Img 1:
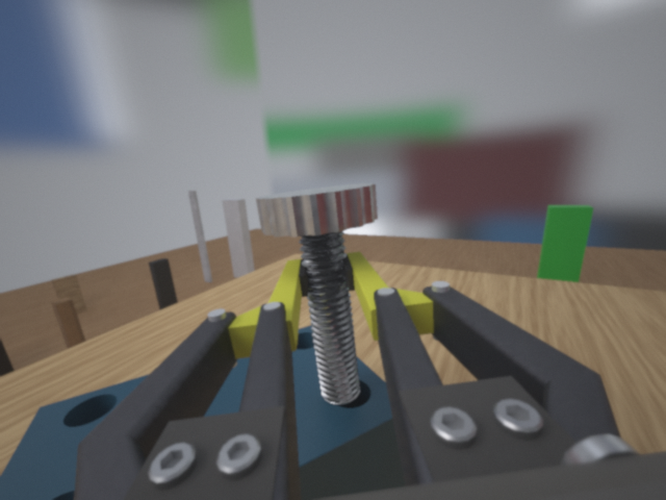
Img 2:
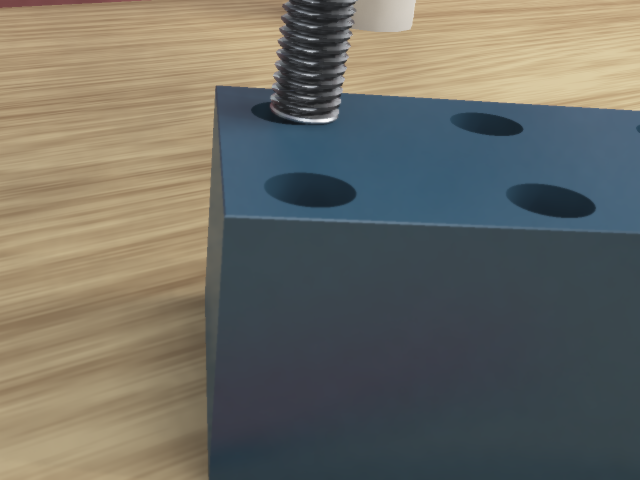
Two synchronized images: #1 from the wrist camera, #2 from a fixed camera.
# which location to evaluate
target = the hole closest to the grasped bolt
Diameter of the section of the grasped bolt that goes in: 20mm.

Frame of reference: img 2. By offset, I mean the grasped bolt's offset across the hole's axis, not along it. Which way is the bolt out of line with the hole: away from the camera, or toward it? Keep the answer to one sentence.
It is out of line toward the camera.
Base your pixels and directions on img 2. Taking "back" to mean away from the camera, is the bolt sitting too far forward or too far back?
too far forward
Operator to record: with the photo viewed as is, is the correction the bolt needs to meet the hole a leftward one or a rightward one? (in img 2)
Leftward
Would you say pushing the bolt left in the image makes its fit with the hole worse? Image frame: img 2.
No
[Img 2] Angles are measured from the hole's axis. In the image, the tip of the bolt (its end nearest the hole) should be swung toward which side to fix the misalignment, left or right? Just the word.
right
